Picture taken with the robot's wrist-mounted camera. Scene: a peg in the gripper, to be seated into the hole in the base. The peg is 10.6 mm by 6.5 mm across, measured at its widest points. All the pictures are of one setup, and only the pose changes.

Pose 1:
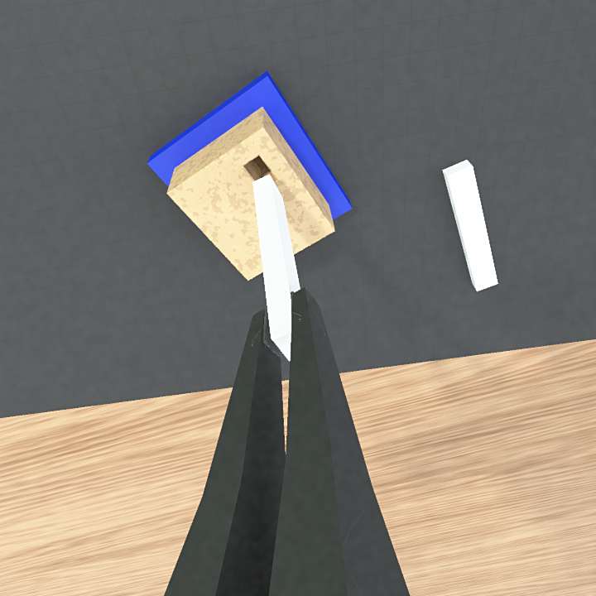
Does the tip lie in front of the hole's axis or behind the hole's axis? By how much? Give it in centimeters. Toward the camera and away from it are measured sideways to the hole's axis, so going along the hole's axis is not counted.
0.37 cm behind
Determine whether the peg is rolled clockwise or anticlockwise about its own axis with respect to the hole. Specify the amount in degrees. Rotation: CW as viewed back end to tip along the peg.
9° clockwise

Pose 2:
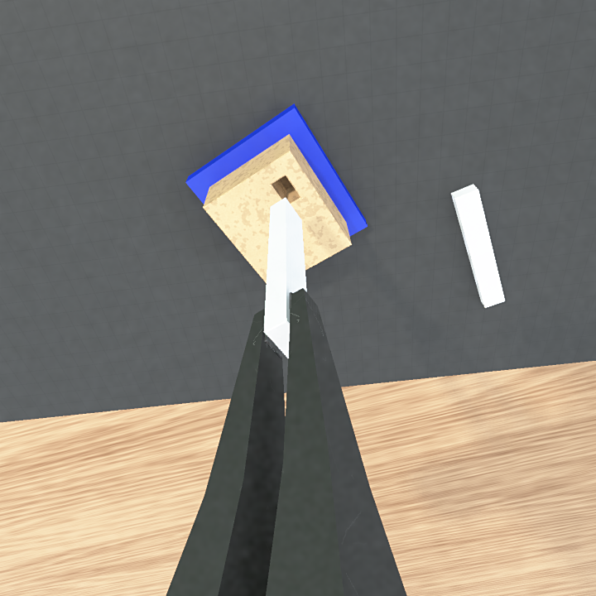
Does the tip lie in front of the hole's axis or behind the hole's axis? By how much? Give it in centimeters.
0.00 cm
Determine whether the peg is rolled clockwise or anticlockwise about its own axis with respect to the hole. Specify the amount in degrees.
0°

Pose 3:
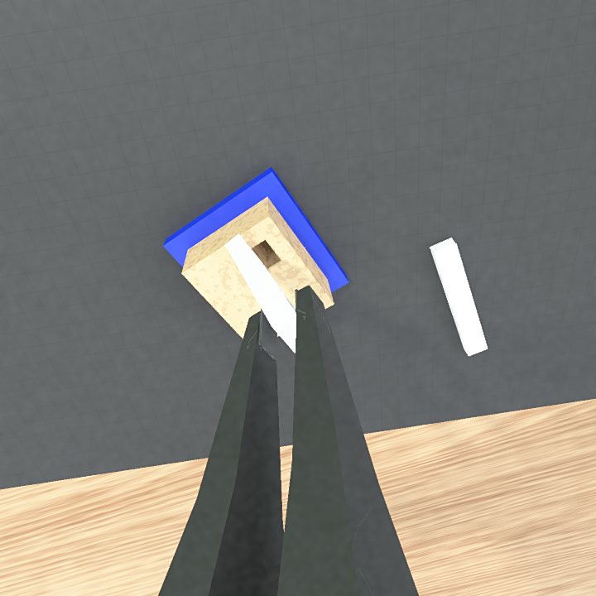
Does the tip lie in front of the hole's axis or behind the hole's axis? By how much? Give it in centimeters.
0.56 cm in front
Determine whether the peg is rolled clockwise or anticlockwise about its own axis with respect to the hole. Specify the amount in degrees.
0°

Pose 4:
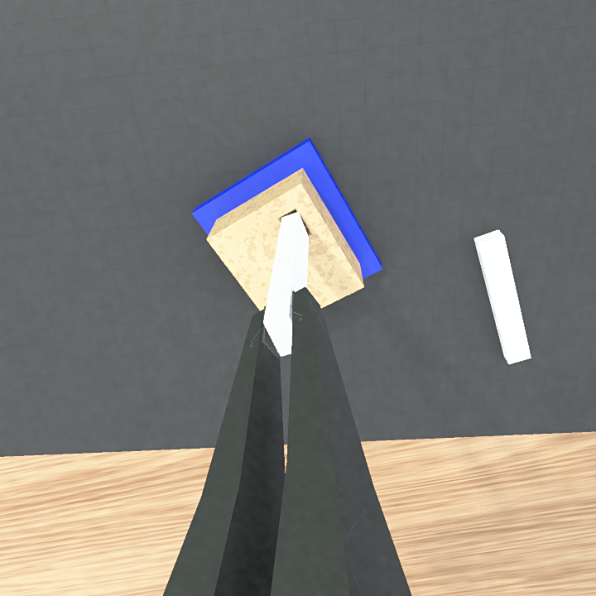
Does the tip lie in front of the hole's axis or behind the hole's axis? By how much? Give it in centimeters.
0.00 cm
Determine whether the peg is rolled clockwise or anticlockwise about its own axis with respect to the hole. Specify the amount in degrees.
11° clockwise
